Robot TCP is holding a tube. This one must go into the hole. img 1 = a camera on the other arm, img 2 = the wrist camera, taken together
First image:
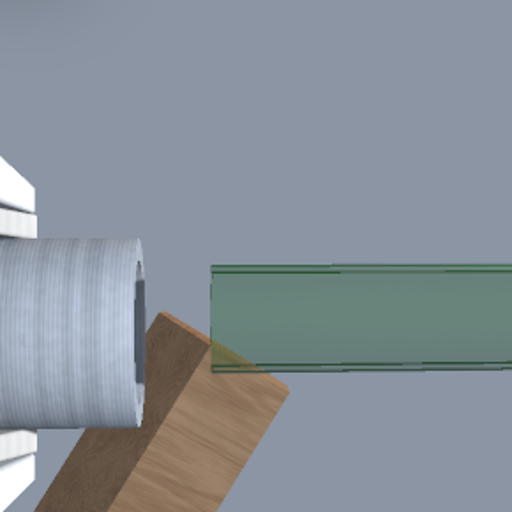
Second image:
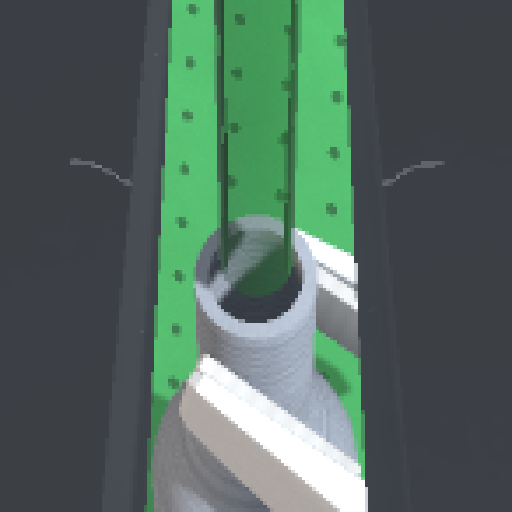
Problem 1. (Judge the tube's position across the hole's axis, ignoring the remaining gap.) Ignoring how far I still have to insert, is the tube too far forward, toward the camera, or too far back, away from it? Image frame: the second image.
It's too far forward.
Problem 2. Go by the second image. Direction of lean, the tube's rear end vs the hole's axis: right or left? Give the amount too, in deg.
0 degrees
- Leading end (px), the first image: x=211, y=319
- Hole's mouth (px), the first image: x=139, y=332
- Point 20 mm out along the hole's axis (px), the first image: x=377, y=330
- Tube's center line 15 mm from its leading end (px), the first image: x=390, y=317
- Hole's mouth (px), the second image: x=255, y=274
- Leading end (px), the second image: x=256, y=259
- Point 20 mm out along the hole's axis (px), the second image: x=256, y=186
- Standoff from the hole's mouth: 6 mm
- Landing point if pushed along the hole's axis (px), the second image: x=256, y=284
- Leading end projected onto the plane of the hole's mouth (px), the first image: x=138, y=319
